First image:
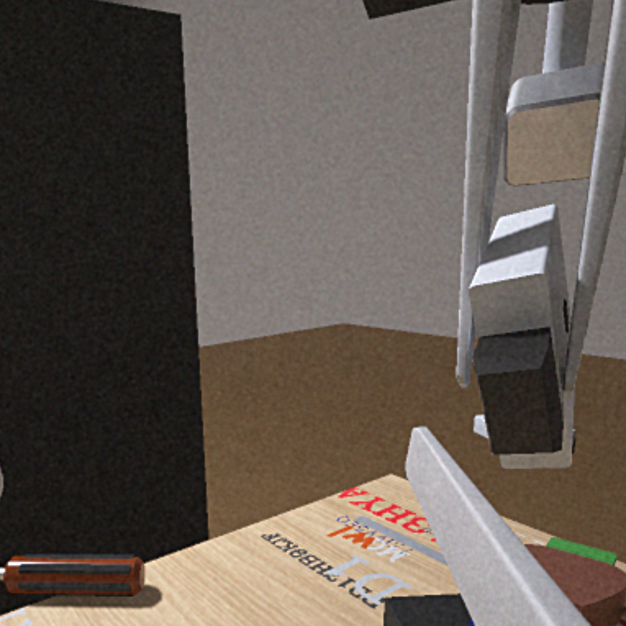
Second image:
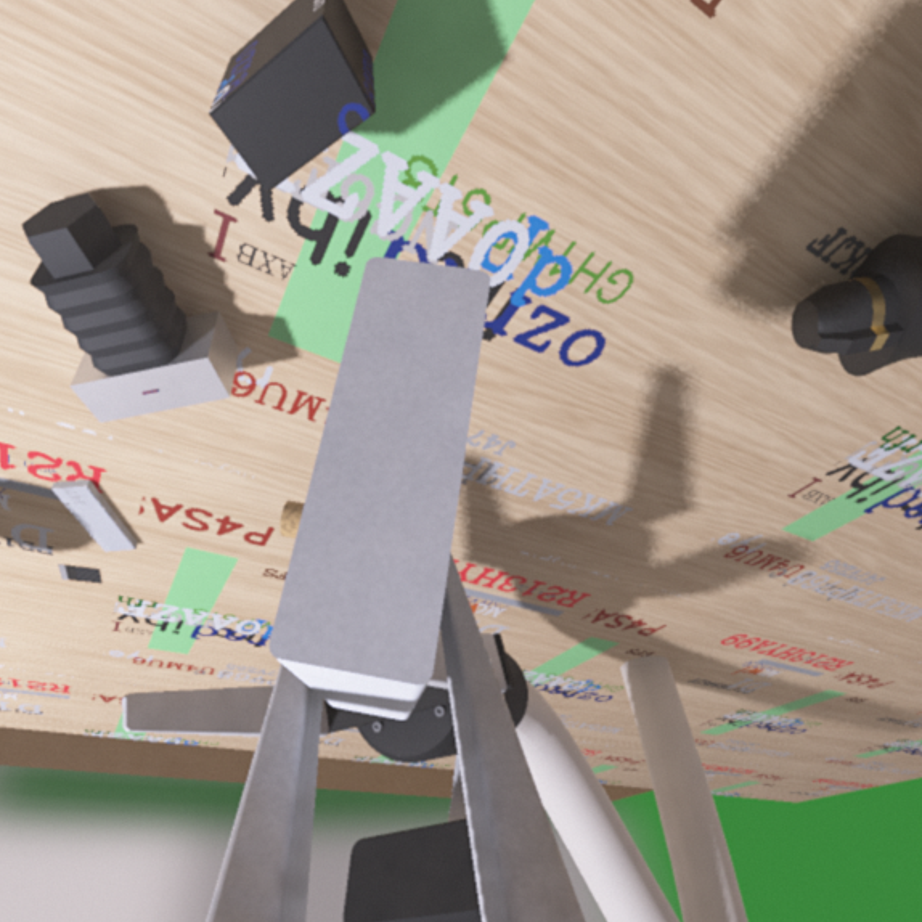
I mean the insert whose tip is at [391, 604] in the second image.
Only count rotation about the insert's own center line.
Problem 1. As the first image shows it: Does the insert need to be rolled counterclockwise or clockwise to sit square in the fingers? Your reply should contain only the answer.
clockwise
